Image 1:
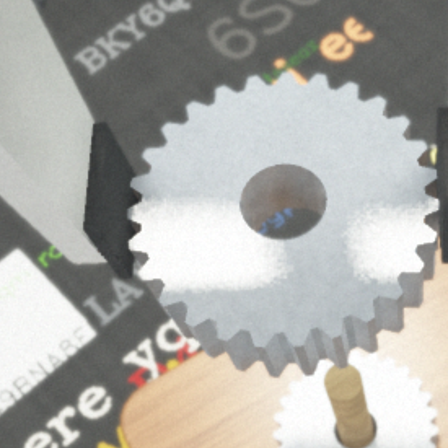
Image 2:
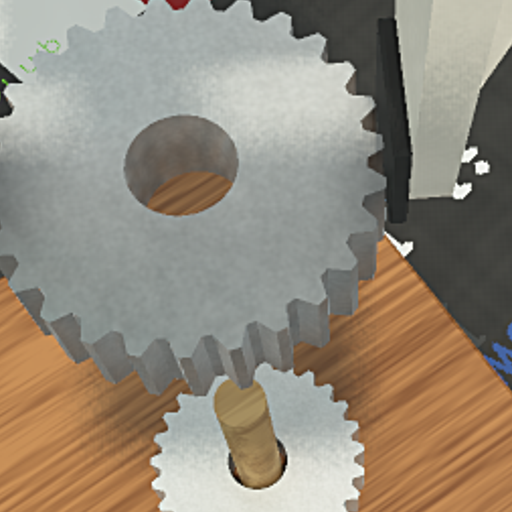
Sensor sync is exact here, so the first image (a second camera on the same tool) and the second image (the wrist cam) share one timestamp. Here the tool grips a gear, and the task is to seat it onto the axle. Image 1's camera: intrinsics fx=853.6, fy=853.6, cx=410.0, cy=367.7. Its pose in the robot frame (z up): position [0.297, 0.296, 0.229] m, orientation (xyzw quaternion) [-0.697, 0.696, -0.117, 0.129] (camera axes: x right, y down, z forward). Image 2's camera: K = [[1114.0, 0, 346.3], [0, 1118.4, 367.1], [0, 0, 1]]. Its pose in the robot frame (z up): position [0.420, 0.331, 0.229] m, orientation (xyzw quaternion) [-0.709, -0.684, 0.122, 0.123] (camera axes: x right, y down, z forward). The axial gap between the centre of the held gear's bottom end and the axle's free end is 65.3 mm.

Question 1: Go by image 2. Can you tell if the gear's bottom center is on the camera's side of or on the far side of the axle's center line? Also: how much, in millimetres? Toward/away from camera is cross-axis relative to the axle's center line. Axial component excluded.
0 mm

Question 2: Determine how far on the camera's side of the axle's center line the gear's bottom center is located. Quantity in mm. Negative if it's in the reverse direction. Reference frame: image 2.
0

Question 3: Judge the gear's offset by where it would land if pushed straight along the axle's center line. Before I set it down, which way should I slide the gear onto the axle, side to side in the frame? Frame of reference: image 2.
Left

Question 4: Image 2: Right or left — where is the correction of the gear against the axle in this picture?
Left

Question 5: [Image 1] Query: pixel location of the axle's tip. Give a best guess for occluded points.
(342, 380)

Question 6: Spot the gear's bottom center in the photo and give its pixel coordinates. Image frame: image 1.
(295, 242)

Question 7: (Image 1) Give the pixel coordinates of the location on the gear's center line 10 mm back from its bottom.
(285, 208)

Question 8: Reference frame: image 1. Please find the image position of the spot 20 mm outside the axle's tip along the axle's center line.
(333, 348)

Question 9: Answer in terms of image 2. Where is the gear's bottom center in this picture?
(196, 217)

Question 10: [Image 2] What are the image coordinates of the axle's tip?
(239, 401)

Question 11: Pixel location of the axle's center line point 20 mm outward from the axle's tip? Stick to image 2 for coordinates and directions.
(227, 360)

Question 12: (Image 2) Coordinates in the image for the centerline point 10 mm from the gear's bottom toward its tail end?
(183, 173)

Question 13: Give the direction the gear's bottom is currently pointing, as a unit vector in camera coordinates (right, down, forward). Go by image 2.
[0.01, 0.34, 0.94]

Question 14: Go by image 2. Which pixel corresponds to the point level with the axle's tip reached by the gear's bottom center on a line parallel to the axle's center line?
(247, 397)

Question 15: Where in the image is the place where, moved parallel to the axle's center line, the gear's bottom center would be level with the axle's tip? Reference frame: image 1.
(337, 383)
